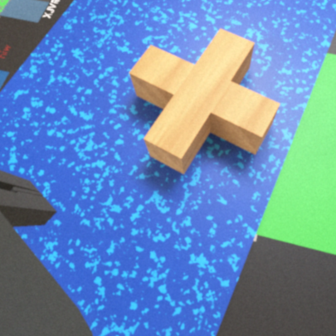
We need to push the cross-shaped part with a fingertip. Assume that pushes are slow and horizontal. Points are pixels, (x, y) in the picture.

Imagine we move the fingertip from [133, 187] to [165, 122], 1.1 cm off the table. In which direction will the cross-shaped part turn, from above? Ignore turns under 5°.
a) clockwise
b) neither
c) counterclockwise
a
